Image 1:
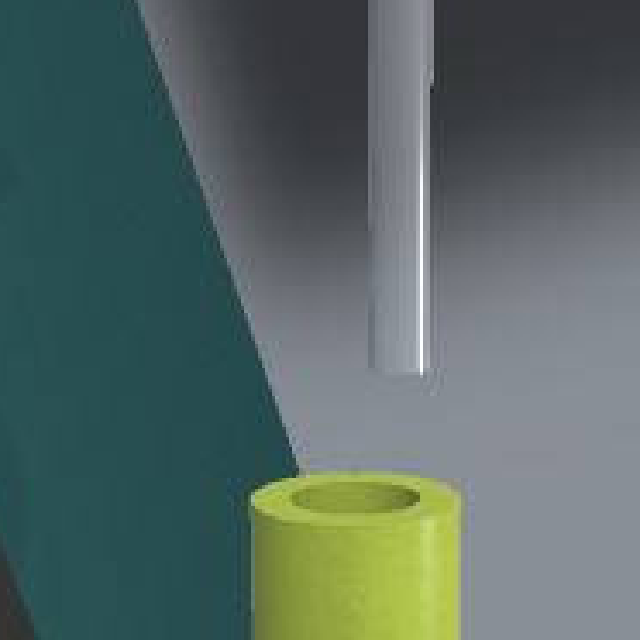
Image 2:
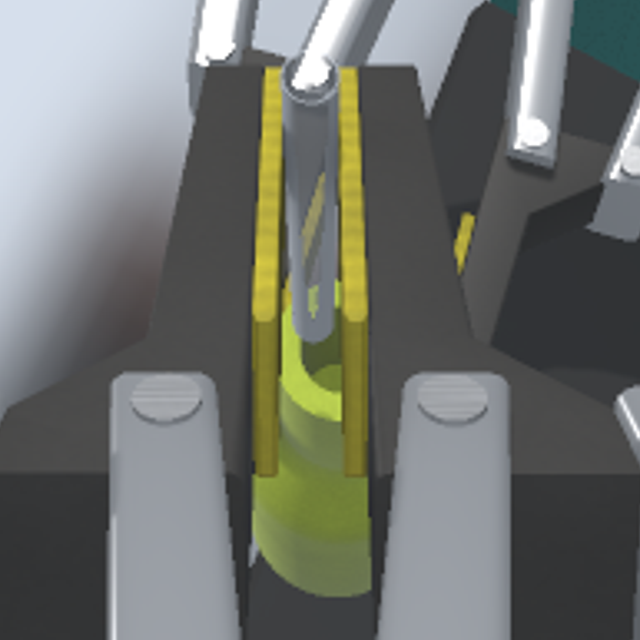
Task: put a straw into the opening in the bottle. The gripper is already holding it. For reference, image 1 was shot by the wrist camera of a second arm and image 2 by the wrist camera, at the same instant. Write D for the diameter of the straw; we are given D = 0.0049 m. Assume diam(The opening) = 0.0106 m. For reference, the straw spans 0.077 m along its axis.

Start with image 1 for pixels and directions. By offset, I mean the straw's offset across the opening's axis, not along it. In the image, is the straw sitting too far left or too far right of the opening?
Right
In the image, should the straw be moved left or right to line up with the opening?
Left
